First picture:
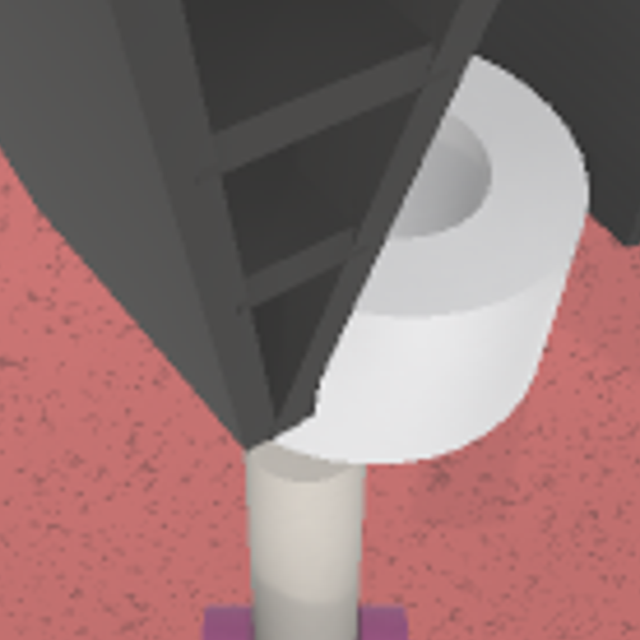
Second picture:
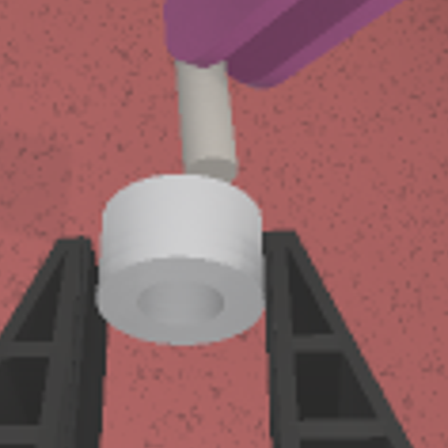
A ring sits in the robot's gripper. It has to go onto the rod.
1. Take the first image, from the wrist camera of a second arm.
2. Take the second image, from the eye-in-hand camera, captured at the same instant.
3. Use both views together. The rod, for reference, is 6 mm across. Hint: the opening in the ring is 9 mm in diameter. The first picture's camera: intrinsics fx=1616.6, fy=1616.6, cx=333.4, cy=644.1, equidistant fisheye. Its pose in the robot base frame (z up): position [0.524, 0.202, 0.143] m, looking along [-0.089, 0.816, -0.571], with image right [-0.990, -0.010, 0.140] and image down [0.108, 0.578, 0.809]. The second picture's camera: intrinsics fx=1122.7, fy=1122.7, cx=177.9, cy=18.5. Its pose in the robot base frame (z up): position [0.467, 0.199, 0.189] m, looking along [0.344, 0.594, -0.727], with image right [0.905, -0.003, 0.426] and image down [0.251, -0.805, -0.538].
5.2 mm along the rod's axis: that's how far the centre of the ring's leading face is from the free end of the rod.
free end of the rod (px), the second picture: (211, 173)
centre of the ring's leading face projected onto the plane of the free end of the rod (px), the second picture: (179, 180)
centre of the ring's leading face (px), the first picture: (358, 317)
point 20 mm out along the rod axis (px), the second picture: (227, 340)
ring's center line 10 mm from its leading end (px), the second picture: (180, 301)
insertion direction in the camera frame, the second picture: [-0.06, -0.74, 0.67]
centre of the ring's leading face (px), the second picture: (182, 220)
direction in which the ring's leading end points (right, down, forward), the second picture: [0.02, -0.71, 0.70]
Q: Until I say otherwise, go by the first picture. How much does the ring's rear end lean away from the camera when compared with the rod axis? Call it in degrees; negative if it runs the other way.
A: 1
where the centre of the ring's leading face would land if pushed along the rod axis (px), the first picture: (355, 384)
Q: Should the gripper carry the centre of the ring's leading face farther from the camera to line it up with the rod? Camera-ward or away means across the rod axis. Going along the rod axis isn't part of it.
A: no
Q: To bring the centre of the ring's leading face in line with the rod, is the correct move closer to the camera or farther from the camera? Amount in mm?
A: closer, 2.9 mm
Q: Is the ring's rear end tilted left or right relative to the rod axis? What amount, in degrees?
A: right, 5 deg
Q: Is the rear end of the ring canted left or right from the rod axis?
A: right
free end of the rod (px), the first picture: (305, 431)
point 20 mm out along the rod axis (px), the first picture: (305, 127)
